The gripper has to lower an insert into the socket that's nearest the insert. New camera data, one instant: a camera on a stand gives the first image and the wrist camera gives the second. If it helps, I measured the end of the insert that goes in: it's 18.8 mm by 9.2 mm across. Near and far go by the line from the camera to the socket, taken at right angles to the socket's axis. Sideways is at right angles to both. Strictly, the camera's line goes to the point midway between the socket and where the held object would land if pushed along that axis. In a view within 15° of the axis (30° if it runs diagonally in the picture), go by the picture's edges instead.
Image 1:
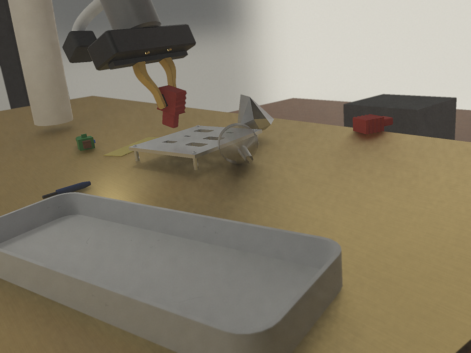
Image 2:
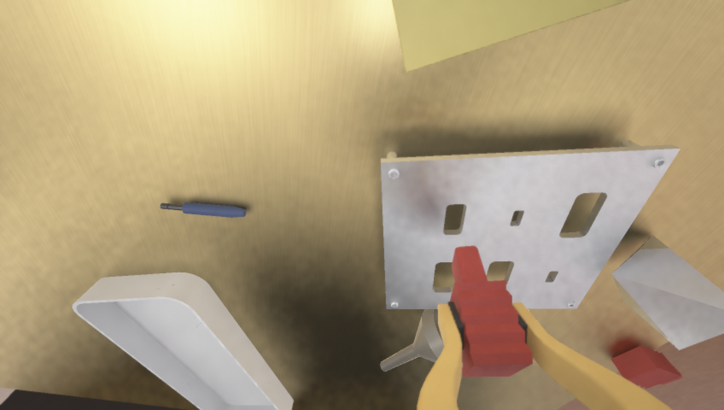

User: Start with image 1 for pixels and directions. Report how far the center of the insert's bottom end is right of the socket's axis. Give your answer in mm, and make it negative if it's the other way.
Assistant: +3

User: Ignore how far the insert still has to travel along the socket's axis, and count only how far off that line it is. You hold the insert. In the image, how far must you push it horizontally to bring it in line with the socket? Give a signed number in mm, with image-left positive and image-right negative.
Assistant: +3 mm

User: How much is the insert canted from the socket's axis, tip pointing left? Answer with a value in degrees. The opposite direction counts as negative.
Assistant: +11

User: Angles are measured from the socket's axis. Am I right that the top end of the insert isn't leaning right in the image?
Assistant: No

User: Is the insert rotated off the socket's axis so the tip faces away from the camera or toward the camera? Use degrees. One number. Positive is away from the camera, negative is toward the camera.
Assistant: +11

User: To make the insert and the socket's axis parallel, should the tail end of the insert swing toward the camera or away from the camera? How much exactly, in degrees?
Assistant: away, 11°

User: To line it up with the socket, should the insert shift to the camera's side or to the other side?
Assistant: the other side
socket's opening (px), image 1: (169, 141)
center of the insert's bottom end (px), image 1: (170, 125)
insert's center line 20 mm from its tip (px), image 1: (171, 108)
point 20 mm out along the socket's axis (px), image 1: (167, 125)
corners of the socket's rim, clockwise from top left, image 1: (161, 142), (167, 140), (178, 141), (172, 143)
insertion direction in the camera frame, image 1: [0.10, 0.95, 0.30]
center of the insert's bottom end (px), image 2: (463, 256)
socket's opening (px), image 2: (454, 220)
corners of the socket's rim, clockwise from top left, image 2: (446, 204), (467, 203), (461, 234), (442, 235)
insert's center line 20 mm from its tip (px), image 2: (475, 302)
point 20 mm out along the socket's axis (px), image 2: (465, 249)
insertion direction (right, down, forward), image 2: [0.05, -0.57, 0.82]
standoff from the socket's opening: 20 mm
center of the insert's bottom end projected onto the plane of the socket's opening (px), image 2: (452, 227)
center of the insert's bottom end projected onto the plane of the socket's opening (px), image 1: (172, 142)

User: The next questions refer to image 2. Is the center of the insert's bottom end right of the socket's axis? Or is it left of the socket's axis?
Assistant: left

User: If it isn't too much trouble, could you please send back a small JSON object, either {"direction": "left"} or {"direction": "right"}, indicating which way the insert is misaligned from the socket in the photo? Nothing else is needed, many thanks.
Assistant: {"direction": "left"}
